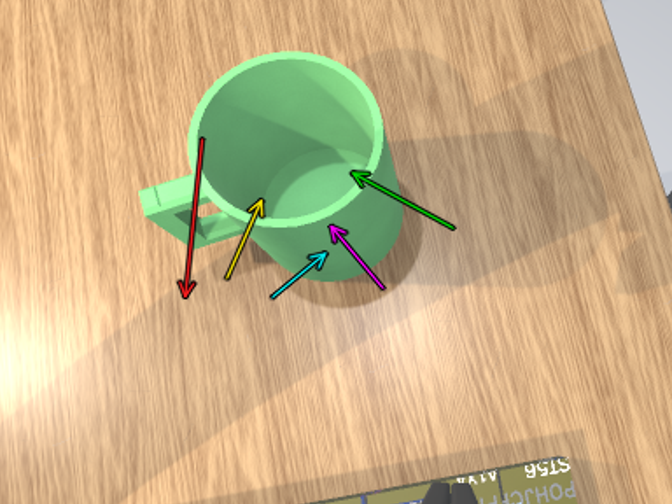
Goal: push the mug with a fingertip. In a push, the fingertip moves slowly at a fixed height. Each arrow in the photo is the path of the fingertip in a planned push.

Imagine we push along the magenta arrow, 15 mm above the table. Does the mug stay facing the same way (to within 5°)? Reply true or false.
true
